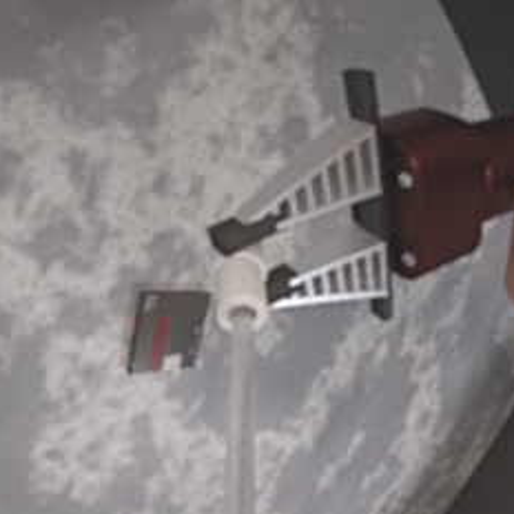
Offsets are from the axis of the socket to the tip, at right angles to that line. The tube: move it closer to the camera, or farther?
Closer

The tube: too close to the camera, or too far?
Too far

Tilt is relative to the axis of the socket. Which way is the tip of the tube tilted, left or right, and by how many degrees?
Right, 3.8 degrees

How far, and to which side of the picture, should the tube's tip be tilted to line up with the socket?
3.8° to the left

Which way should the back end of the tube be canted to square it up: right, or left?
It should be canted right.

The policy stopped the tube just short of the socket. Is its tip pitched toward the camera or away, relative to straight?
Its tip is pitched away from the camera.

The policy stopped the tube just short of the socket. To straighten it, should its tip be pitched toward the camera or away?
Its tip should be pitched toward the camera.
